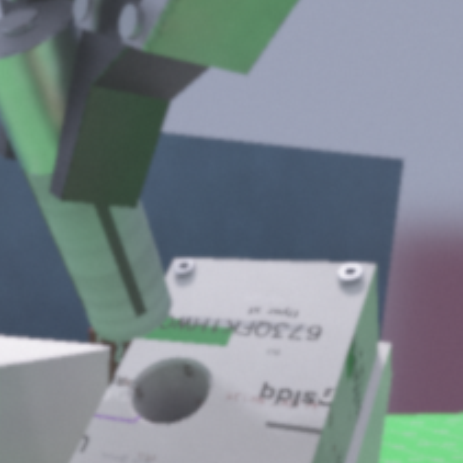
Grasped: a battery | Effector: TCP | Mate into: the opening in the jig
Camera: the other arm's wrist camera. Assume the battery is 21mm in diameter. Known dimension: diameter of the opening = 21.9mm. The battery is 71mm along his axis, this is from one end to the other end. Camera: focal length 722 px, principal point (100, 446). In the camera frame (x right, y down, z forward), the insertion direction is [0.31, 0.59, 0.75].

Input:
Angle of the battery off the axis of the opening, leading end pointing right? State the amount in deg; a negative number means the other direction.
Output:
0
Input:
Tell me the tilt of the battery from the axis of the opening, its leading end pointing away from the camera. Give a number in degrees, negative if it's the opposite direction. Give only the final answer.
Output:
-1
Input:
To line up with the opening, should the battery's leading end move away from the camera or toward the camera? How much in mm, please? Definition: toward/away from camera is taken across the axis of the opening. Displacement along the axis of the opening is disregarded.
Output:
toward, 6 mm
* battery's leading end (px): (131, 312)
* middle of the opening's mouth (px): (169, 390)
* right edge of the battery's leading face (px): (171, 296)
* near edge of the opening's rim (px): (180, 418)
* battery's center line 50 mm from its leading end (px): (61, 129)
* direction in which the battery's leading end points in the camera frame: [0.31, 0.60, 0.74]
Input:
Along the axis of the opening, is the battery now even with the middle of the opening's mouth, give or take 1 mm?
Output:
no
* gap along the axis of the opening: 25 mm
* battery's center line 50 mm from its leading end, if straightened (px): (62, 130)
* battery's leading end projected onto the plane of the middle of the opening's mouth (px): (157, 378)
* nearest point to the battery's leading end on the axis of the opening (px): (144, 324)
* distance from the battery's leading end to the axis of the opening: 6 mm
